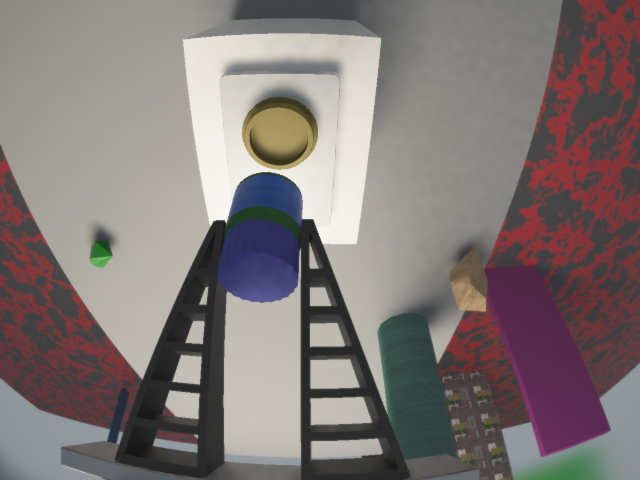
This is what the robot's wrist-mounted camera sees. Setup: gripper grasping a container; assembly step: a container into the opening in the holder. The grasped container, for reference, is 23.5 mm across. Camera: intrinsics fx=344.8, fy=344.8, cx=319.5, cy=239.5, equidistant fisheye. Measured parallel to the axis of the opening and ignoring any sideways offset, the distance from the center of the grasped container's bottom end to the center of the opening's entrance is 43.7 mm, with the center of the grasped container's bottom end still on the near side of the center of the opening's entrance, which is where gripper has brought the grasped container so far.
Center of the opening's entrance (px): (278, 139)
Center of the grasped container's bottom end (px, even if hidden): (268, 196)
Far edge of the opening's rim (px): (273, 164)
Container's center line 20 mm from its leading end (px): (262, 238)
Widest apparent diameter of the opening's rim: 59 px
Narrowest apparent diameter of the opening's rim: 53 px
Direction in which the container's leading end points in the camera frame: [-0.02, -0.71, 0.70]
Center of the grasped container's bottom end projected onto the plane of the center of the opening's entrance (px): (279, 143)
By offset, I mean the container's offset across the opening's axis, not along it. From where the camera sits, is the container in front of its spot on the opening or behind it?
behind
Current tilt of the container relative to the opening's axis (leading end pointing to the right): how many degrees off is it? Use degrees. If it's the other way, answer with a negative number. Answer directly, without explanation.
-1
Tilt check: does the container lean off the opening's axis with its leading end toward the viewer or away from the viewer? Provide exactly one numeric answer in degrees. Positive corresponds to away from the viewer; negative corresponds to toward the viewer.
-4
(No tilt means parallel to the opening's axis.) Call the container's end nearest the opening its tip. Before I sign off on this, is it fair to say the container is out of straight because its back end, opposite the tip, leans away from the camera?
Yes
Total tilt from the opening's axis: 5 degrees
